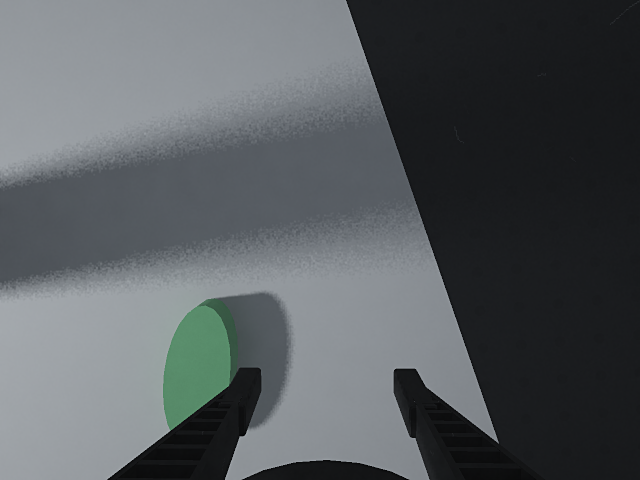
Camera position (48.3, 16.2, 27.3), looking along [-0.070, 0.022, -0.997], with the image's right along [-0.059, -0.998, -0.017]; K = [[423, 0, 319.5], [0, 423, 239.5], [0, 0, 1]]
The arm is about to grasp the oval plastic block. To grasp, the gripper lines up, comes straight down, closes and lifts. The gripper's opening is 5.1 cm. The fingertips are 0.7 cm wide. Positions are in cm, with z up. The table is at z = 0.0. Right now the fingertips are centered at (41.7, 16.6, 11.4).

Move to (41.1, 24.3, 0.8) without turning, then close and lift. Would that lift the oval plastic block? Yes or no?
Yes

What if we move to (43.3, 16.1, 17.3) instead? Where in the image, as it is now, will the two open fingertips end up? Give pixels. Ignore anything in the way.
(238, 414) and (448, 416)

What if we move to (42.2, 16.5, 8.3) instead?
(272, 343) and (384, 344)

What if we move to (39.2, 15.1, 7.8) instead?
(307, 400) and (415, 401)

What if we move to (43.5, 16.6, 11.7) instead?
(256, 337) and (392, 337)

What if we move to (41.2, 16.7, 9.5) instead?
(265, 373) and (384, 374)

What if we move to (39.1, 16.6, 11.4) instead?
(265, 443) and (396, 444)

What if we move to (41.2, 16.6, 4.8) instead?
(281, 341) and (374, 341)
